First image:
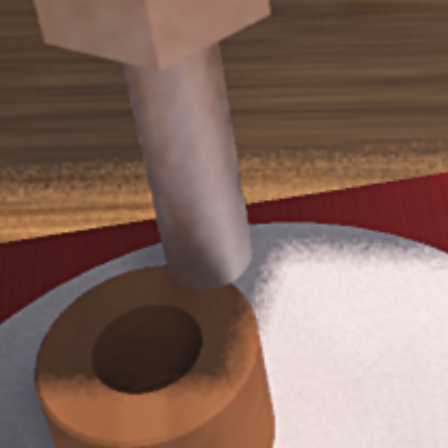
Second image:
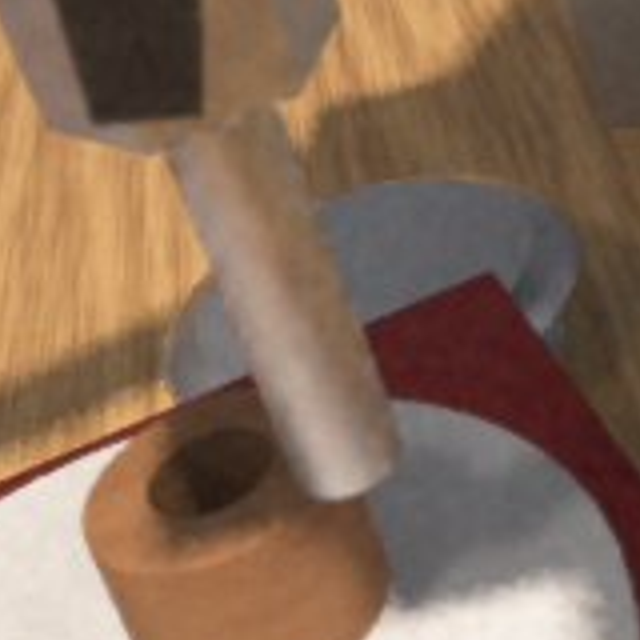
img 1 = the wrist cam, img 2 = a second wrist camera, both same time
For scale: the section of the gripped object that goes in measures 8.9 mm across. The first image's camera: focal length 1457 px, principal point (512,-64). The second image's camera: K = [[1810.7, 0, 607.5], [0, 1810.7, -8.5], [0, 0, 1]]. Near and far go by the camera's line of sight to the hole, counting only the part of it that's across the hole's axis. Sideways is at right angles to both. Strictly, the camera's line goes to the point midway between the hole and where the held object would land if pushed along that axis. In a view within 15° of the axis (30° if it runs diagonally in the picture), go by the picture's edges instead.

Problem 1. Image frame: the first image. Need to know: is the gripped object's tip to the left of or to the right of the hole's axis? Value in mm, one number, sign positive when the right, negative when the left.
8.0
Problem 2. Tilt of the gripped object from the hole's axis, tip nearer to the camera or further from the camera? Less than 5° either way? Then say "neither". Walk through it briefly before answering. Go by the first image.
If it were straight, the gripped object would be seen about 43° from end-on
It's seen about 41° from end-on
Its top leans 43 - 41 = 2° nearer to the camera, so its tip points further from the camera
=> neither
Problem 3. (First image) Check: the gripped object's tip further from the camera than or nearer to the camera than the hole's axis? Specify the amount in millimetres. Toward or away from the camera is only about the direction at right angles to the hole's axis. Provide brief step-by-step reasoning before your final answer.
The first image: tip at (209,256), hole at (147,348)
The second image: tip at (349,458), hole at (210,471)
Let g be the gap along the axis, d the offset away from the first image's camera, and s the offset to the right in the first image
s ≈ 8.0 mm
In the first image it looks 7.1 mm out along the axis: 0.64 g + 0.77 d - 0.03 s = 7.1
In the second image it looks 10.3 mm across the axis (right is positive): 0.99 d + 0.12 s = 10.3
Solving: g = 0.1 mm, d = 9.4 mm
=> 9.4 mm further
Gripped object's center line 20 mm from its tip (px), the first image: (183,120)
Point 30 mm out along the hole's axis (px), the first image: (90,129)
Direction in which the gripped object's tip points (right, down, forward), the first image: [0.00, 0.79, 0.61]
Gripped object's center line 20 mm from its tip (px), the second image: (271,257)
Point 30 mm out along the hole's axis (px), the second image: (85,163)
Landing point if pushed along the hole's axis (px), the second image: (350,461)
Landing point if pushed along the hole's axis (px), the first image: (210,257)
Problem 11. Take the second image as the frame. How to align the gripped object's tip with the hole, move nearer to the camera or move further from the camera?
Further
